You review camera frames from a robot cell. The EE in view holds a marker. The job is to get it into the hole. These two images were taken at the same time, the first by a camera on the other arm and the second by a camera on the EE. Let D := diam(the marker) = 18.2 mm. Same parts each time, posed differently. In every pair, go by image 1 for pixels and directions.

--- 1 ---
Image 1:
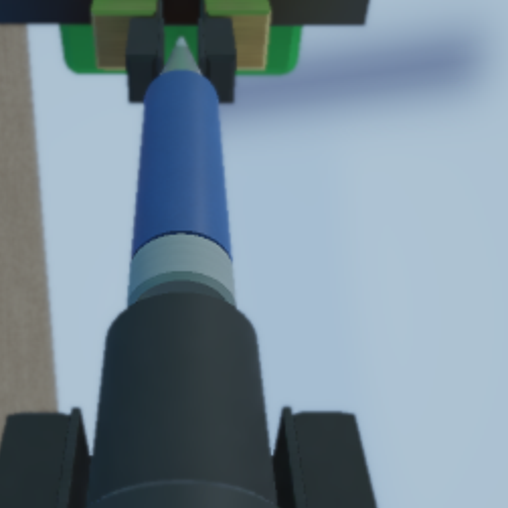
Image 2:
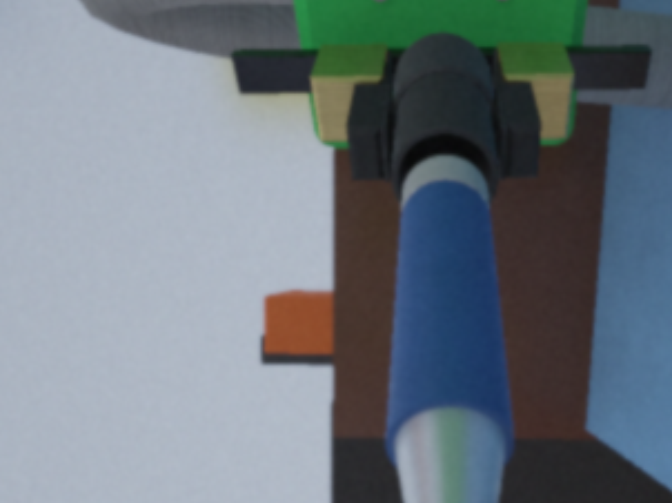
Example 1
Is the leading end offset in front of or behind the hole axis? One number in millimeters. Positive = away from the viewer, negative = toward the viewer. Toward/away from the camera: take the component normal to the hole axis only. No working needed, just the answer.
0
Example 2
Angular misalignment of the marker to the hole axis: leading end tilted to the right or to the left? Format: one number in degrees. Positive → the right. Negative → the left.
0
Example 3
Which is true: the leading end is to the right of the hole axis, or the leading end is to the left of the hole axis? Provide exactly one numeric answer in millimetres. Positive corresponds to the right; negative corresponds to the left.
0
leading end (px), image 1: (181, 317)

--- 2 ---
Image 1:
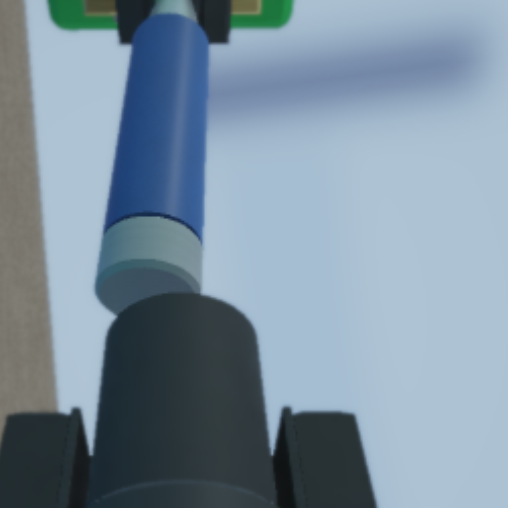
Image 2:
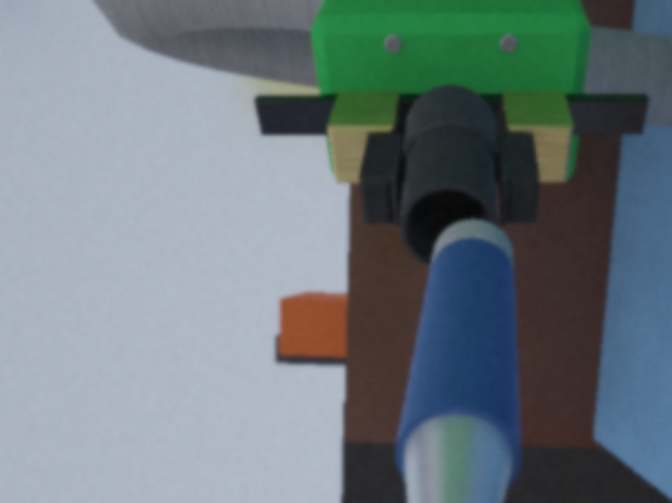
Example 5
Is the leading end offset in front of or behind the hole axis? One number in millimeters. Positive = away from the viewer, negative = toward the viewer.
1
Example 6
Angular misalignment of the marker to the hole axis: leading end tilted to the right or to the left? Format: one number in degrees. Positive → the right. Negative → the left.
-2
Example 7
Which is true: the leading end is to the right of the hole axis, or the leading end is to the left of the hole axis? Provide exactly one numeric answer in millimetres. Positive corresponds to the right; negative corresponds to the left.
-6
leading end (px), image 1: (147, 298)

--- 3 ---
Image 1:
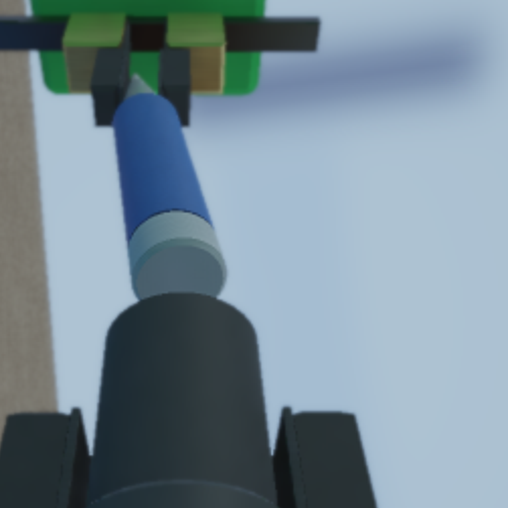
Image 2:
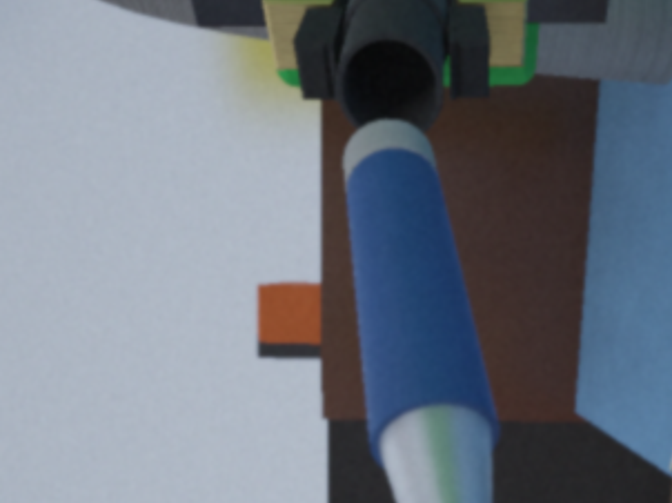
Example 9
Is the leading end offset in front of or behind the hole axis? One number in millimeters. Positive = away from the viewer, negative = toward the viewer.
6
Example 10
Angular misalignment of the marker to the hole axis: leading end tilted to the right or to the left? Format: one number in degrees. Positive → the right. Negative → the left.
7
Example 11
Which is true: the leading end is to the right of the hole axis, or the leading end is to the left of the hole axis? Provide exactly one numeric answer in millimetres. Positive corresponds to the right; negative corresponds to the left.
0
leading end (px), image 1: (180, 282)

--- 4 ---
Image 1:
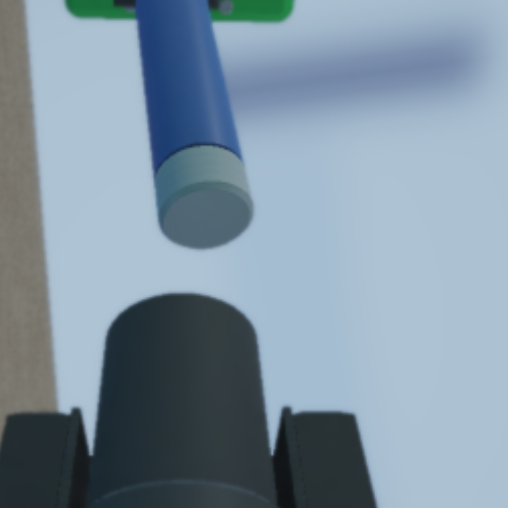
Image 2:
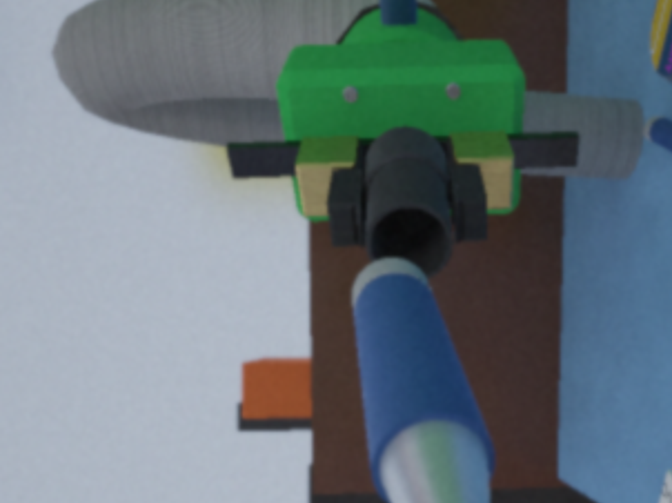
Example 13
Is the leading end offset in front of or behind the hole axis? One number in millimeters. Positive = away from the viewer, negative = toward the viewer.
-2
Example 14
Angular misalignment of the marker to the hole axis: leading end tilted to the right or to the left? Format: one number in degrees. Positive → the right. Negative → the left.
5
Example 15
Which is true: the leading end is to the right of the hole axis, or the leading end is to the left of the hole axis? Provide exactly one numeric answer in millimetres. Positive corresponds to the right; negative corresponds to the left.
5
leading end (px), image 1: (206, 221)

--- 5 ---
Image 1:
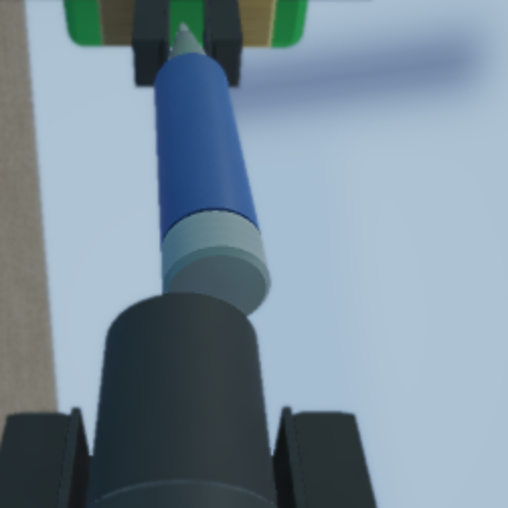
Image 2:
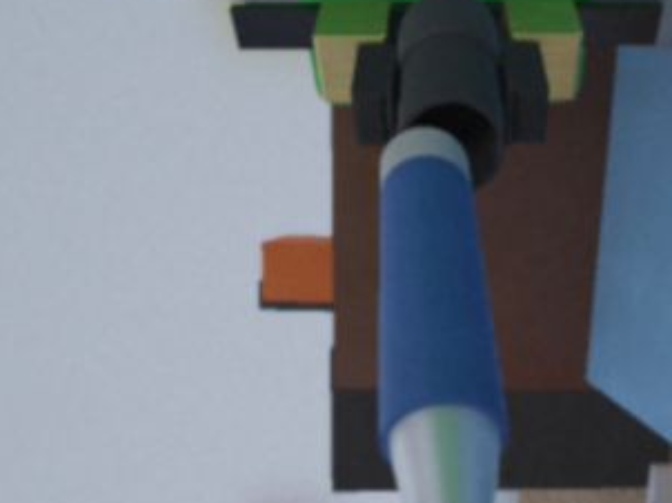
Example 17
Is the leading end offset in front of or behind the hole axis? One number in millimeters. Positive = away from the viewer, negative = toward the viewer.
-2
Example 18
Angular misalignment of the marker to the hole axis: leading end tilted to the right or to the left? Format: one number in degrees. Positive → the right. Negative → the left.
3
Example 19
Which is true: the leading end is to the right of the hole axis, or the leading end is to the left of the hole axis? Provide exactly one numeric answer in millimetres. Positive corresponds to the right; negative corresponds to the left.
6
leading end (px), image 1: (217, 292)
